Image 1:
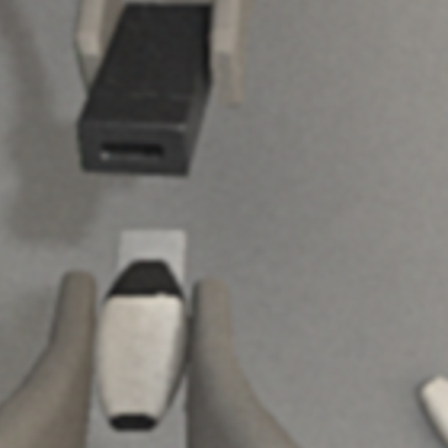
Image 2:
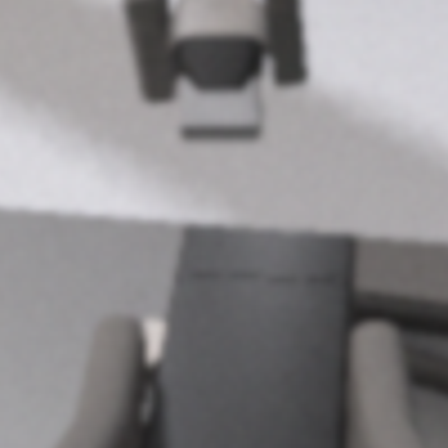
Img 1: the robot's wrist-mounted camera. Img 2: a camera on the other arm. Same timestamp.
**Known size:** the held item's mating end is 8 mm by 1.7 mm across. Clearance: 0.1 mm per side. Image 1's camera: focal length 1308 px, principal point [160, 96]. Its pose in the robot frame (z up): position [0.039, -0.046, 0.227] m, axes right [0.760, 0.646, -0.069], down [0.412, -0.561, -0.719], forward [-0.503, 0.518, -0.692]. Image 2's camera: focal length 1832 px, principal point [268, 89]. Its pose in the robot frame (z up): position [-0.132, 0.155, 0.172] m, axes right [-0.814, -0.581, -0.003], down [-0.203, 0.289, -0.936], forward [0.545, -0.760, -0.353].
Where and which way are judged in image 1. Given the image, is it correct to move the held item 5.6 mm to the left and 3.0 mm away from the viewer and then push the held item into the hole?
Not yet. Swing the held item's tail end 6° to the left, pivoting on its leading end. Then make that move, and push it straight in.
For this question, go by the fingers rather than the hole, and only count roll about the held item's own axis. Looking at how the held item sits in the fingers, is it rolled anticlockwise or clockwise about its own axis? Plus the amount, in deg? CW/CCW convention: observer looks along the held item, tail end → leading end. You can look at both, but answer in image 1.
Anticlockwise, 7°
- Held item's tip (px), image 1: [152, 235]
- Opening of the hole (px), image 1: [132, 151]
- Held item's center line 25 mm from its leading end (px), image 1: [136, 387]
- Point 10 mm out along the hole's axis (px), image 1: [116, 196]
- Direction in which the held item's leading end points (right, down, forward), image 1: [0.06, -0.54, 0.84]
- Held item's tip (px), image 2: [220, 133]
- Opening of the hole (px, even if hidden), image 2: [270, 266]
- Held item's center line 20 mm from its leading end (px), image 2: [218, 28]
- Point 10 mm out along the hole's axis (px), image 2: [278, 199]
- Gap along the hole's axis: 18.8 mm
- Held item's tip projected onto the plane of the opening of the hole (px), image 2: [199, 251]
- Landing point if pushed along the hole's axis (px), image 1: [177, 146]
